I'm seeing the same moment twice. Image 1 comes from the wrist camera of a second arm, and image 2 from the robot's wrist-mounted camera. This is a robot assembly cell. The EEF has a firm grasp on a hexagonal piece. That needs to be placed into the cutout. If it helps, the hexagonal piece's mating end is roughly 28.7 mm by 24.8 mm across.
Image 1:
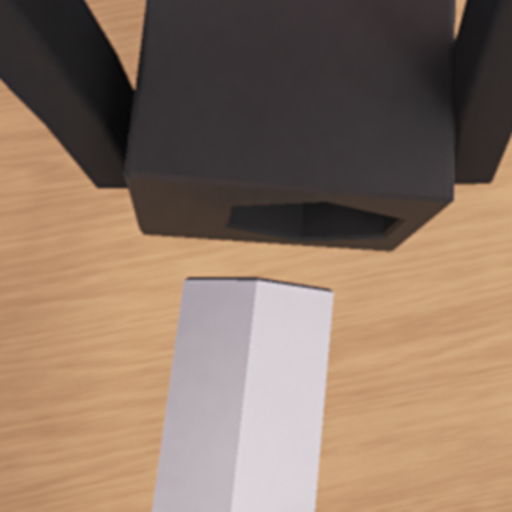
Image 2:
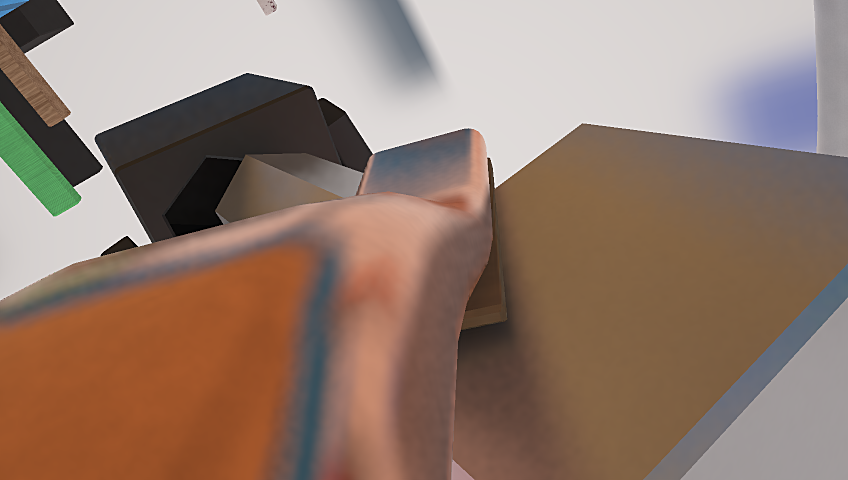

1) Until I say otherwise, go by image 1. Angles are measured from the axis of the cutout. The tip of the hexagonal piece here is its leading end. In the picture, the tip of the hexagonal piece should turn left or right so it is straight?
left
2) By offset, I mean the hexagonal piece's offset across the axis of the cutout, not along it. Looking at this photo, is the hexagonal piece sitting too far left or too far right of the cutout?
It's sitting too far left.
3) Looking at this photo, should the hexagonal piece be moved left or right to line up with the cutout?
It should be moved right.
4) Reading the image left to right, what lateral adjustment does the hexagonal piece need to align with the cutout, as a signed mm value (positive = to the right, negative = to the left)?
+8.2 mm
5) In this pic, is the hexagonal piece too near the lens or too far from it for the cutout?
Too far
